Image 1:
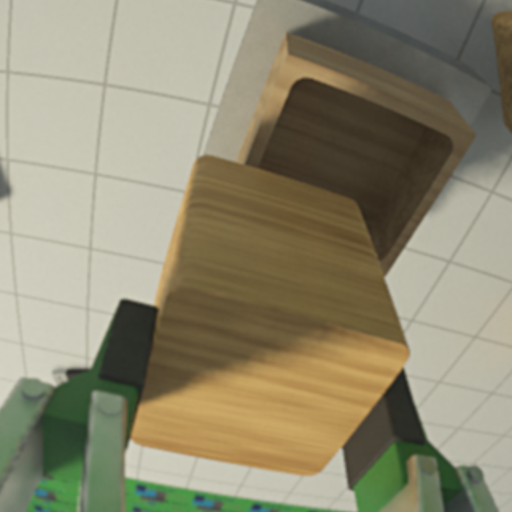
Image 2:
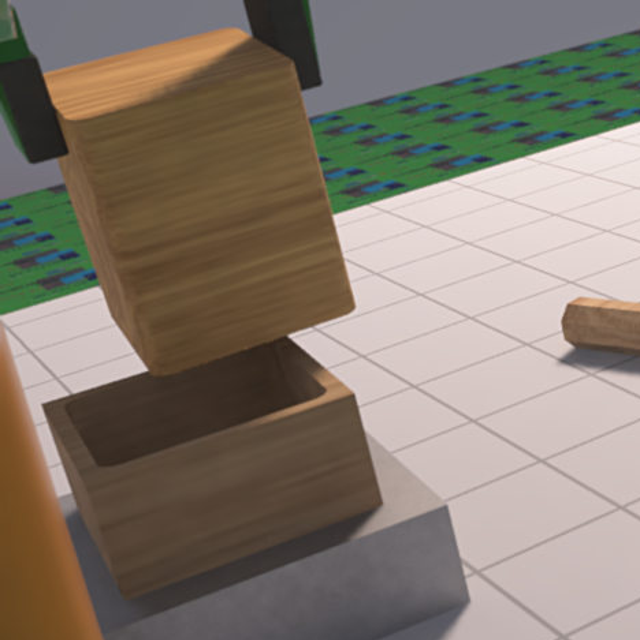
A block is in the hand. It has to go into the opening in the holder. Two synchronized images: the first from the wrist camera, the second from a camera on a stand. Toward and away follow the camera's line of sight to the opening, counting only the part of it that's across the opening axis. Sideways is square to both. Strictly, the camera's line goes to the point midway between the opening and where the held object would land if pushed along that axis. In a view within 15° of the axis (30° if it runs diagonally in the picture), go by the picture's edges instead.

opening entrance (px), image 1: (345, 178)
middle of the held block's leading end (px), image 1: (254, 246)
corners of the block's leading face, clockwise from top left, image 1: (197, 150), (362, 202), (299, 325), (156, 289)
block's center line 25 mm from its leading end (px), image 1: (255, 289)
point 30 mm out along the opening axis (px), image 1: (355, 227)
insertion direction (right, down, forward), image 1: [0.05, -0.74, 0.68]
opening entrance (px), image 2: (192, 398)
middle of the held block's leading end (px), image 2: (231, 311)
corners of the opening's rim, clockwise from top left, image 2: (60, 403), (269, 338), (332, 393), (100, 471)
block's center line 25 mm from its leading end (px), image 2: (207, 231)
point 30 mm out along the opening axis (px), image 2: (160, 293)
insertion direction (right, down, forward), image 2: [0.14, 0.91, 0.39]
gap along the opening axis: 10.1 mm
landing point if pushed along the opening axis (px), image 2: (240, 344)
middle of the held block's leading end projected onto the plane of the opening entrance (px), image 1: (255, 230)
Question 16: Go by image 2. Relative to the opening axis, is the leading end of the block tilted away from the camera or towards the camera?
away
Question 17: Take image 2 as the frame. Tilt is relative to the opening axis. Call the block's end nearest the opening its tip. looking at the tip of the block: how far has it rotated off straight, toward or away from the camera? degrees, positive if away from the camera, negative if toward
+5°
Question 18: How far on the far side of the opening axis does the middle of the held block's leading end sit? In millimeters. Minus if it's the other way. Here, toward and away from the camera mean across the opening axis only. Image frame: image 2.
35.0
